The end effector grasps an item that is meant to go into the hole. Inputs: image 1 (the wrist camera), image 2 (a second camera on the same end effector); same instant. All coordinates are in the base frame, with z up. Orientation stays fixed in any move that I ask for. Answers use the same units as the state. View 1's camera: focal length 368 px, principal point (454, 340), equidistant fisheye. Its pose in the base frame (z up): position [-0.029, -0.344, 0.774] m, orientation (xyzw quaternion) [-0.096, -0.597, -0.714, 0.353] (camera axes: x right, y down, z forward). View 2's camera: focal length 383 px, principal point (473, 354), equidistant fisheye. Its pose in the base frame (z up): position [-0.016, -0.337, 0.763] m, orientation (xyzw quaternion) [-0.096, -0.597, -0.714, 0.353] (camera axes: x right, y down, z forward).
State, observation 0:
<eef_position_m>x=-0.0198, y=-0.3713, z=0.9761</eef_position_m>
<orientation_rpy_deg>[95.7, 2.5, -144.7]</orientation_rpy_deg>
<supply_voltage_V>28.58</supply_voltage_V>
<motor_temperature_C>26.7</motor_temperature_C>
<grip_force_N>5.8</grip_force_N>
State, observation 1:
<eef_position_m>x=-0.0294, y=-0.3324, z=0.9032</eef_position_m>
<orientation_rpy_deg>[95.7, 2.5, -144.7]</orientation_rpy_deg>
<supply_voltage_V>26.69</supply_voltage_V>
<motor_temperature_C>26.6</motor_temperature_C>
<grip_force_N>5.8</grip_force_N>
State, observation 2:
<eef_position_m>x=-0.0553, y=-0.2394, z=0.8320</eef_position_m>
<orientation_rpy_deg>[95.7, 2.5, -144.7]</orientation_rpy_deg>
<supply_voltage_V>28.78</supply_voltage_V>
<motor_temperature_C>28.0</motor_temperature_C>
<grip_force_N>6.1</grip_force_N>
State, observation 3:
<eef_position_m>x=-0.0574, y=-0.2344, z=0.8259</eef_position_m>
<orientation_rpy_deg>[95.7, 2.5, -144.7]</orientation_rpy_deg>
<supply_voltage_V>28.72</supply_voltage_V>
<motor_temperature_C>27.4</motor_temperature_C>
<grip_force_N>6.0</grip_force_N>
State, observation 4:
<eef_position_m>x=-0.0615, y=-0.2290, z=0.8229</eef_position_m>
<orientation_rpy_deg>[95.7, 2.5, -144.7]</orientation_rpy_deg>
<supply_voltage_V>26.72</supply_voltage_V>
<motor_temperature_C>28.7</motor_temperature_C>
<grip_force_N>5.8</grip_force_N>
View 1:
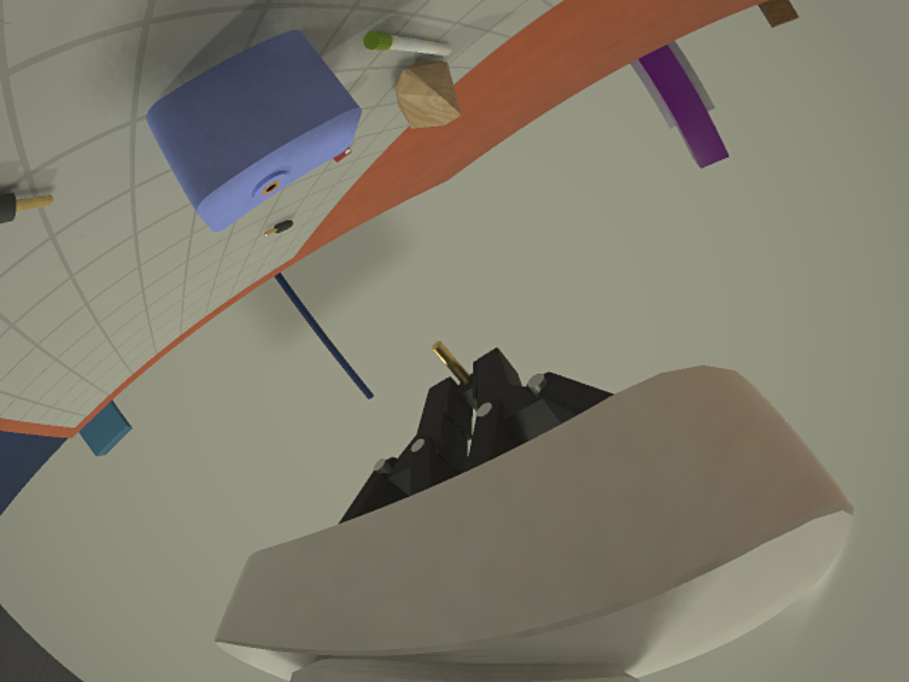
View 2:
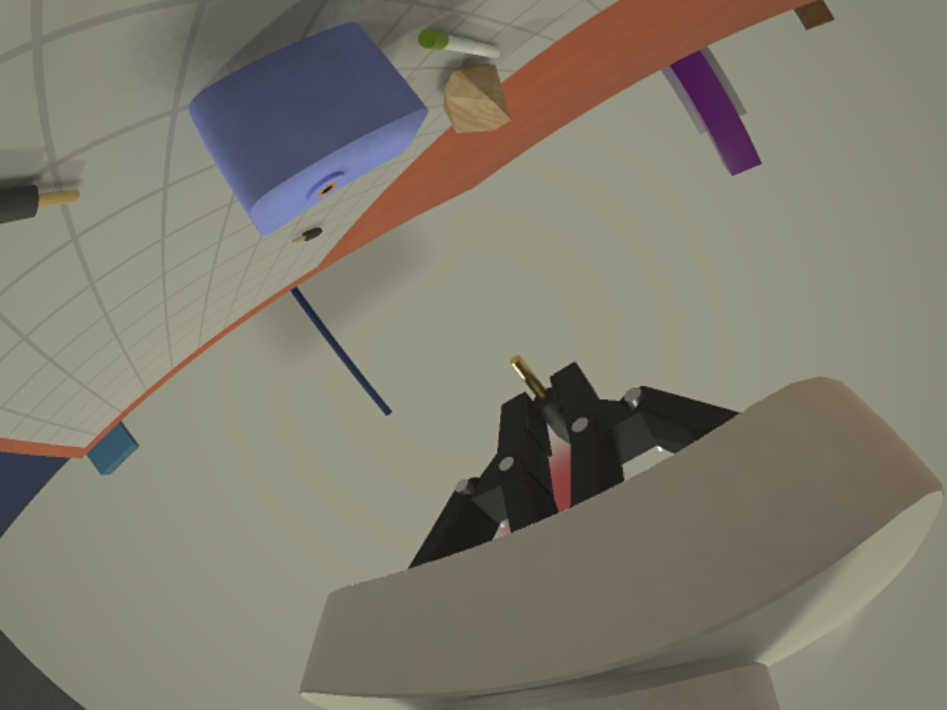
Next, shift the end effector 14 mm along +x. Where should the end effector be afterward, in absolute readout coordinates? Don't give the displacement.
x=-0.0475, y=-0.2290, z=0.8229
